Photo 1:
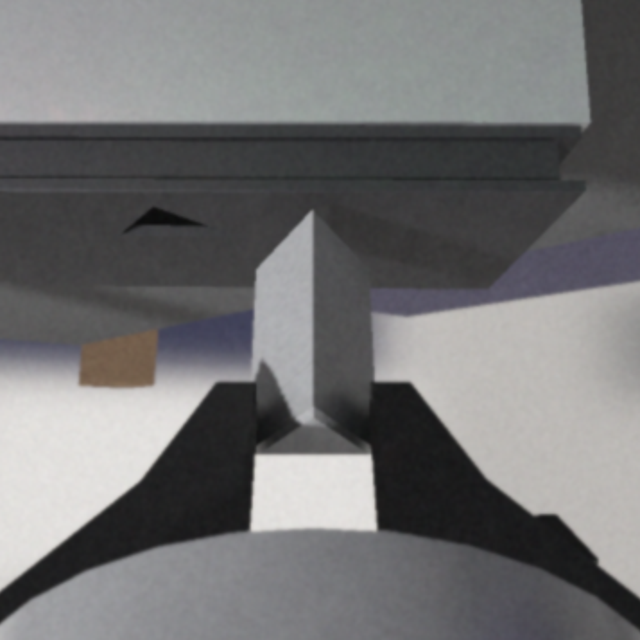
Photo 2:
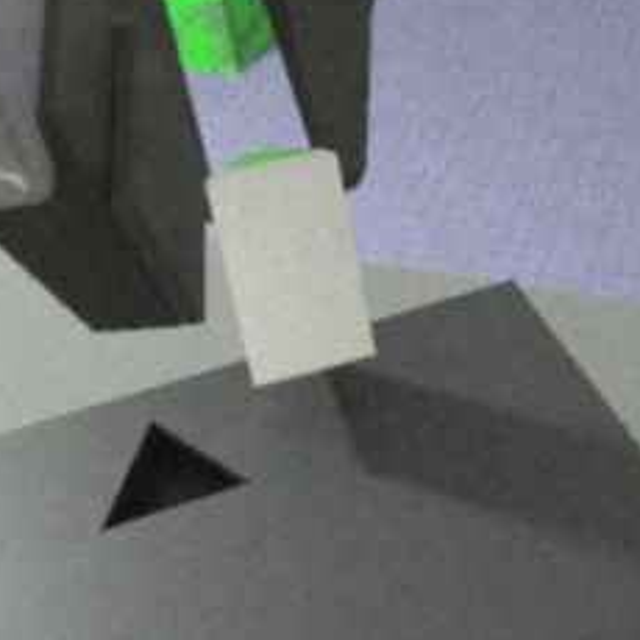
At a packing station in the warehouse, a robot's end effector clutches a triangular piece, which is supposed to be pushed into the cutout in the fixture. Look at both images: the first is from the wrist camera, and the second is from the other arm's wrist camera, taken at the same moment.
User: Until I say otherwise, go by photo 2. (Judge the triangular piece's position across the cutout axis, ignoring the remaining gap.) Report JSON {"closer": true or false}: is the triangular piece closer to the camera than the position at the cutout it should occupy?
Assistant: {"closer": false}

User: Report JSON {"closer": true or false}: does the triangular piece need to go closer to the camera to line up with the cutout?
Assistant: {"closer": true}

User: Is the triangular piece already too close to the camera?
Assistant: No

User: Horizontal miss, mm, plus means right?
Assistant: 28 mm

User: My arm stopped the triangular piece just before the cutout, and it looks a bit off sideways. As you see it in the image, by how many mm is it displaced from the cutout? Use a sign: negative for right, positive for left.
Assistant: -28 mm

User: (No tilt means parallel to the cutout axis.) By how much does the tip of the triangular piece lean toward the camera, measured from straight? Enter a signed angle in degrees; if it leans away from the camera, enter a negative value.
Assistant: 21°
